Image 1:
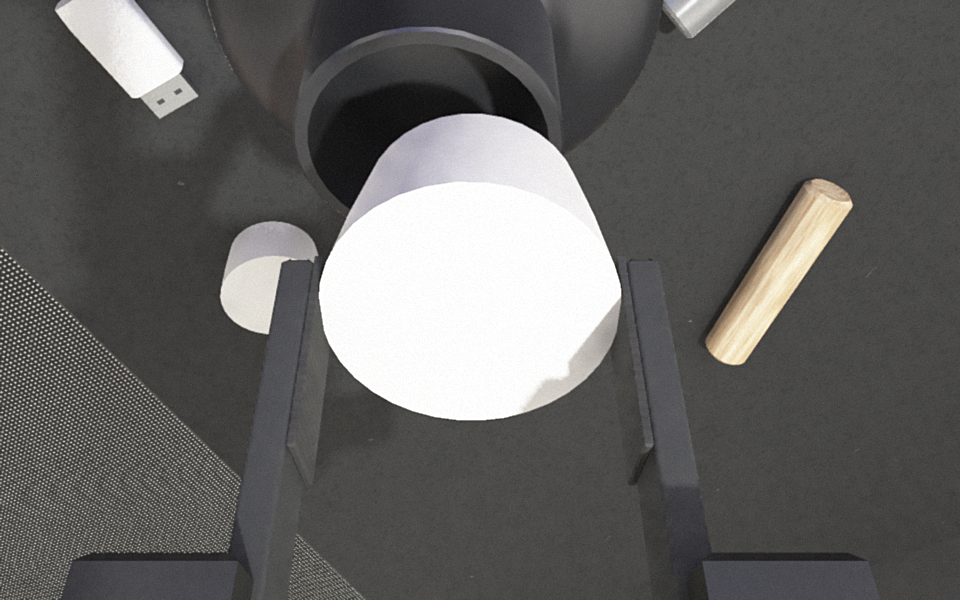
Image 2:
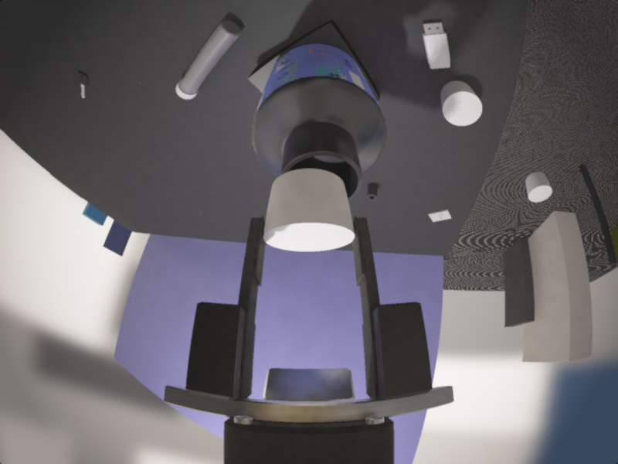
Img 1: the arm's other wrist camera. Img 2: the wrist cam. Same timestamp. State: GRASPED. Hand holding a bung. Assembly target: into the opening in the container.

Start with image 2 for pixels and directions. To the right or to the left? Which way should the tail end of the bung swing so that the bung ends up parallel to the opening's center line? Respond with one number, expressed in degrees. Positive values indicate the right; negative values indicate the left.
0

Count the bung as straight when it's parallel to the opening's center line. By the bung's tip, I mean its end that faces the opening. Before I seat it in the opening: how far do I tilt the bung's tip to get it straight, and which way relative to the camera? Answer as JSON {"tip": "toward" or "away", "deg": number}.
{"tip": "away", "deg": 13}

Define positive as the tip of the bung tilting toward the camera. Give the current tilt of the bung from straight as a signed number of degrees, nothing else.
13

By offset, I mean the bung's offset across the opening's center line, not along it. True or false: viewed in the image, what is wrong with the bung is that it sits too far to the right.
False

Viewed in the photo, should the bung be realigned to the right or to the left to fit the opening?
Right

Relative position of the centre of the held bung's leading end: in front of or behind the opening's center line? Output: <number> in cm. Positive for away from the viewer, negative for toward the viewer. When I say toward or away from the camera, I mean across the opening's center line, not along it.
-0.53
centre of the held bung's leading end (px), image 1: (472,215)
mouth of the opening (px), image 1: (428,151)
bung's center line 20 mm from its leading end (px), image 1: (470,302)
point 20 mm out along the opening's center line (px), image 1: (423,254)
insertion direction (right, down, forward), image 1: [0.00, -0.78, 0.63]
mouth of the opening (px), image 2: (321,184)
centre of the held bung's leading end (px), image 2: (308,188)
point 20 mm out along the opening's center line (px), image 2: (323,219)
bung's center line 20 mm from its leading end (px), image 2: (308,233)
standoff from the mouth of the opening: 0.78 cm
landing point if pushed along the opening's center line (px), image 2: (308,176)
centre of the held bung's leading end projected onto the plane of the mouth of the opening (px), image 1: (472,178)
